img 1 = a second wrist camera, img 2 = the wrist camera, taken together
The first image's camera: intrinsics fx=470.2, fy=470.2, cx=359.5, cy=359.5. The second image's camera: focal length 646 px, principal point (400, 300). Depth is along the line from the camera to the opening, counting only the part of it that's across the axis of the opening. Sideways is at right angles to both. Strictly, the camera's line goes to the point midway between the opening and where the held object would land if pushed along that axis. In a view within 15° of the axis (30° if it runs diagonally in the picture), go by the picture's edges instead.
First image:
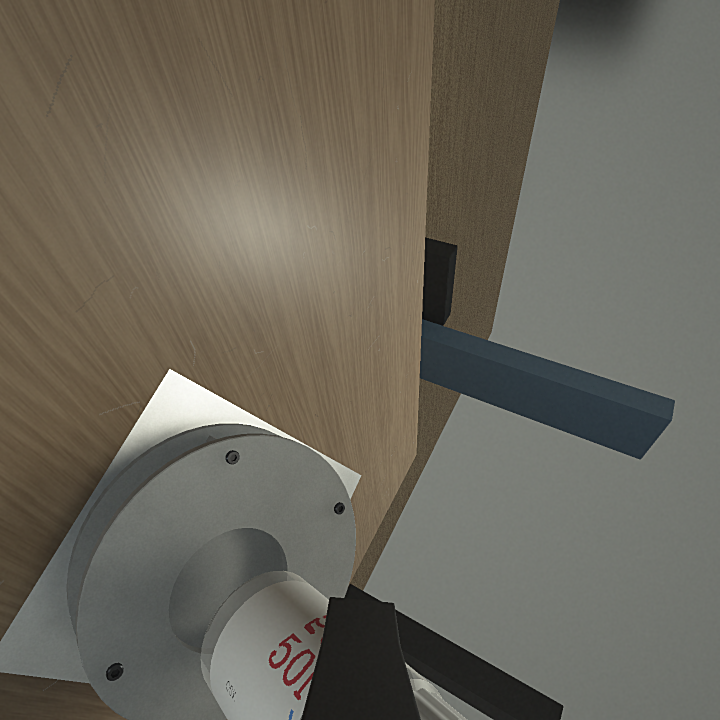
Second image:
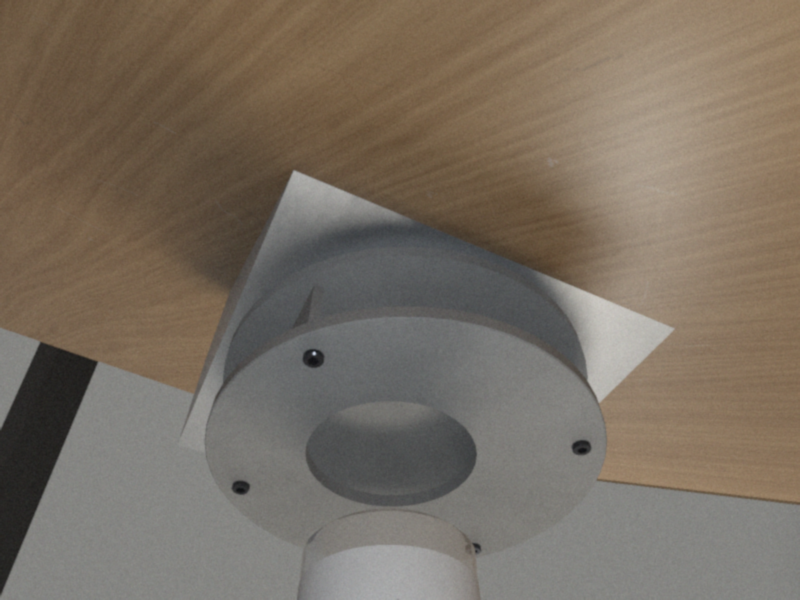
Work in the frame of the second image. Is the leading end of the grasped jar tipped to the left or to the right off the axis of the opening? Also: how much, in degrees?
0°
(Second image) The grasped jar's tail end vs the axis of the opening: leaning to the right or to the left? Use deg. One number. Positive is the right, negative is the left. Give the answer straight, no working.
0
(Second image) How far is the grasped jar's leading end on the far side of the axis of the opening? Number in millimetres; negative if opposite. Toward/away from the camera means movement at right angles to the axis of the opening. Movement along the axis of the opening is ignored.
-2.8
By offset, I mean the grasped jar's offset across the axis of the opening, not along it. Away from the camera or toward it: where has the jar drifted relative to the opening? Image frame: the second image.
Toward it
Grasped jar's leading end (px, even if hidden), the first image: (260, 631)
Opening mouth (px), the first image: (232, 589)
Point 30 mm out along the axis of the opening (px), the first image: (265, 626)
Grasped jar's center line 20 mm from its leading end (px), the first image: (287, 662)
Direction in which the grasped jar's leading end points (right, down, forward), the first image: [-0.61, -0.05, 0.79]
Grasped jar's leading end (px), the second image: (389, 552)
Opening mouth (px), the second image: (391, 458)
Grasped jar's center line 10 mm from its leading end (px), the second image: (388, 590)
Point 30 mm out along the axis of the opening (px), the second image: (389, 551)
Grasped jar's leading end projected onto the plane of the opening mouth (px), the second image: (390, 452)
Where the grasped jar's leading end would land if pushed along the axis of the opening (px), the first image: (226, 591)
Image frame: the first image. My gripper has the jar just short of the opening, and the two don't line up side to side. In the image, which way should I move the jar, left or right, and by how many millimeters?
Right, 2.2 mm
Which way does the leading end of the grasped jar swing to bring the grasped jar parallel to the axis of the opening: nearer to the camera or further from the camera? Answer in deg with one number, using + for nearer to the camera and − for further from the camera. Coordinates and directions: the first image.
1
